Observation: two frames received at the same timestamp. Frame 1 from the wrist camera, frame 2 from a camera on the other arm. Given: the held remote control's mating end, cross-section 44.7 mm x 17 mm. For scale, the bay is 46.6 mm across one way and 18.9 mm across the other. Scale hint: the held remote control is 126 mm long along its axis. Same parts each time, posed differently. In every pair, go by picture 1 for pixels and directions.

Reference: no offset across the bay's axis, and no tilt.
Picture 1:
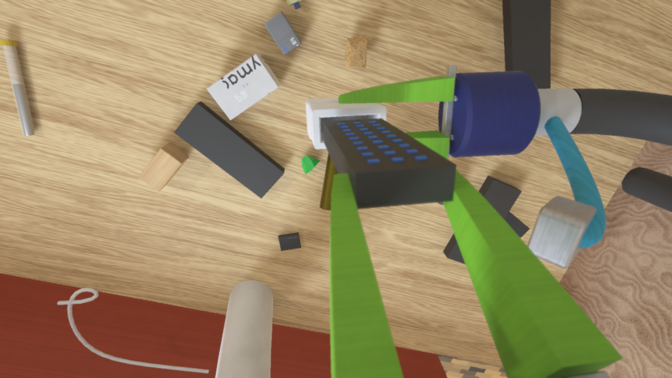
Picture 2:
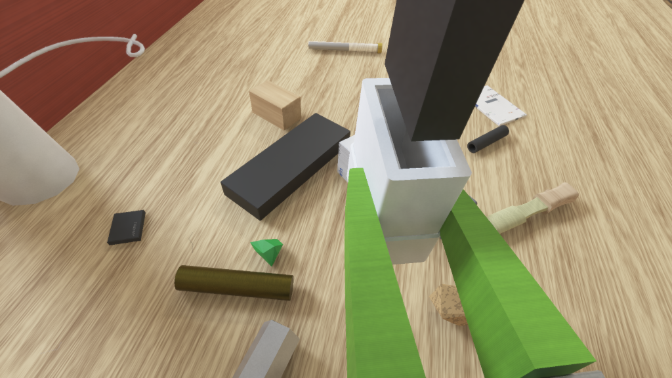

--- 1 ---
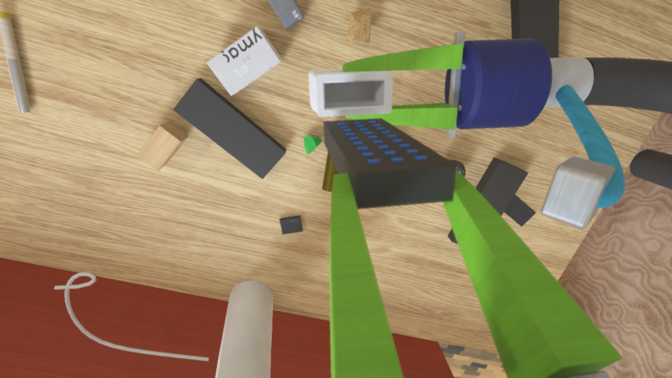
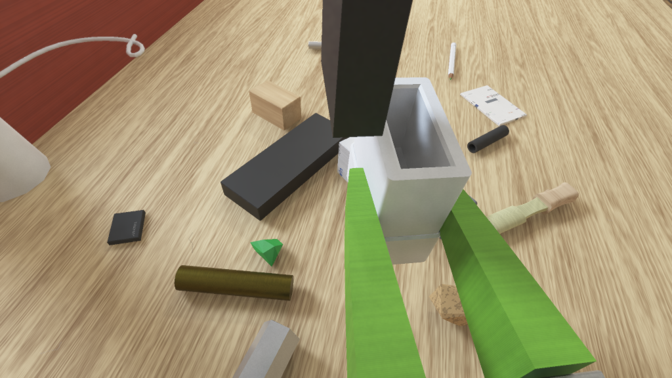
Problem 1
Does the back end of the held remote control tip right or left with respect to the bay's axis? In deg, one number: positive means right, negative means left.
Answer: 0.0

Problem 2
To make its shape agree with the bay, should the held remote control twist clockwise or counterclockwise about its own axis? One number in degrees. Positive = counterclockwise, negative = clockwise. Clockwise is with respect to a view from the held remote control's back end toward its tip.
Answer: 0.0

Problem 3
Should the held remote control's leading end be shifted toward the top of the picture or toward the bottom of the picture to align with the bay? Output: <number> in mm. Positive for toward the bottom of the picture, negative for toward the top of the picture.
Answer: -25.8

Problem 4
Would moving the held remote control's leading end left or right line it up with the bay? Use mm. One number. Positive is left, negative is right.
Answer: -3.3

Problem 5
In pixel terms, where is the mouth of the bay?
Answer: (355, 94)

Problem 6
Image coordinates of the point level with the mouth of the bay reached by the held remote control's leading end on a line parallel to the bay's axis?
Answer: (350, 128)

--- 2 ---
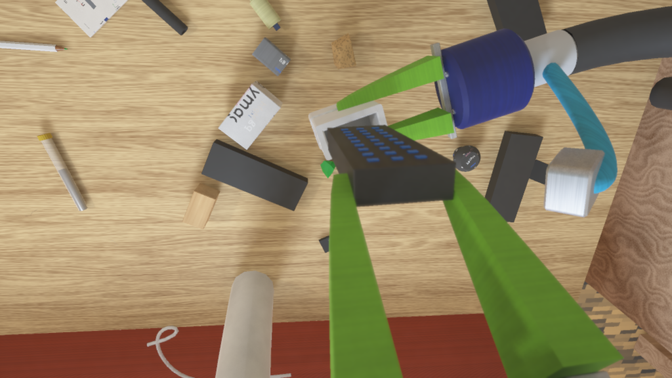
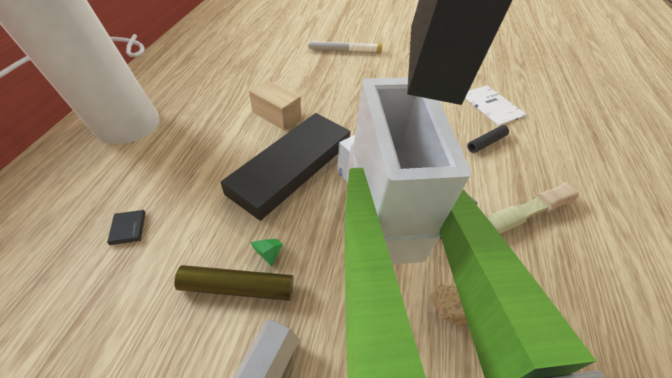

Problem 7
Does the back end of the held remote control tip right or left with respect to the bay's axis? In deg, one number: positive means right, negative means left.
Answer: -1.7

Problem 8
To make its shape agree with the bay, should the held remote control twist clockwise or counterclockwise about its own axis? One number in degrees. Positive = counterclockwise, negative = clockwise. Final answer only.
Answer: 16.2

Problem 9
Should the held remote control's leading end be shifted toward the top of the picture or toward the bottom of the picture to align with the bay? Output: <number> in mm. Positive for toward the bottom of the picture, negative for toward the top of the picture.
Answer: 1.6

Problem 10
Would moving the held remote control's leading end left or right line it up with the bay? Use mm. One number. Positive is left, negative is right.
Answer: -2.6

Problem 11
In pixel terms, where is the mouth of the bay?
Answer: (353, 132)

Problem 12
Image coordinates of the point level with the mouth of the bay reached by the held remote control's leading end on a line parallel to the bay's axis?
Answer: (350, 130)
